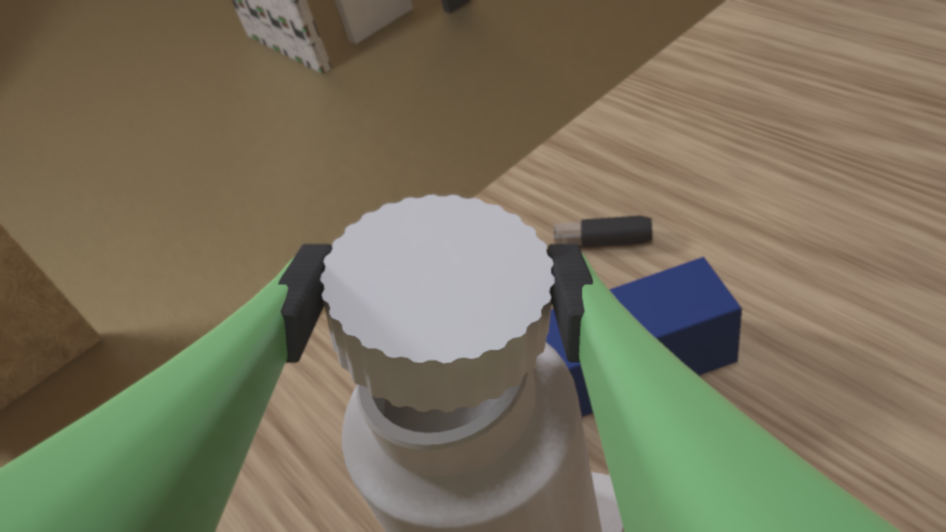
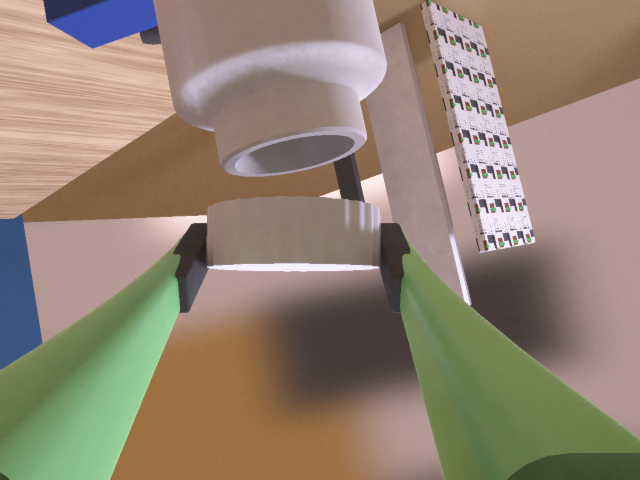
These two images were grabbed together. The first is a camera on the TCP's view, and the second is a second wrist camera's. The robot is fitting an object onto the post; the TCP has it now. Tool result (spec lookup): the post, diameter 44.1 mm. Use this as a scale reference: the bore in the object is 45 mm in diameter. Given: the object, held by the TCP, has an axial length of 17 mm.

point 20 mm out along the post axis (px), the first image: (420, 318)
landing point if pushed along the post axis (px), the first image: (454, 359)
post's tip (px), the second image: (295, 155)
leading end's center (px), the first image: (440, 320)
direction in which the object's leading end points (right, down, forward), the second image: [0.00, -1.00, 0.09]
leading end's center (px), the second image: (294, 210)
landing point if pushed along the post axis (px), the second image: (283, 160)
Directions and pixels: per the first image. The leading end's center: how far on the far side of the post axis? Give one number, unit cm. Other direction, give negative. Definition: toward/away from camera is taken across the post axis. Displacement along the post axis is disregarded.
0.11
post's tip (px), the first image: (440, 369)
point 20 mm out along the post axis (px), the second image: (308, 221)
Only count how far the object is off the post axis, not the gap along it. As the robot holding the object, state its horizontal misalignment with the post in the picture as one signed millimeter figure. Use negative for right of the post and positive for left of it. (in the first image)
-4.1 mm
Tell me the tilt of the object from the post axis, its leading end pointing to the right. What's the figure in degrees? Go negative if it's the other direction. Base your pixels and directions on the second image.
12
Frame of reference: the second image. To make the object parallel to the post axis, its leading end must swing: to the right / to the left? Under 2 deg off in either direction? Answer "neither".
left
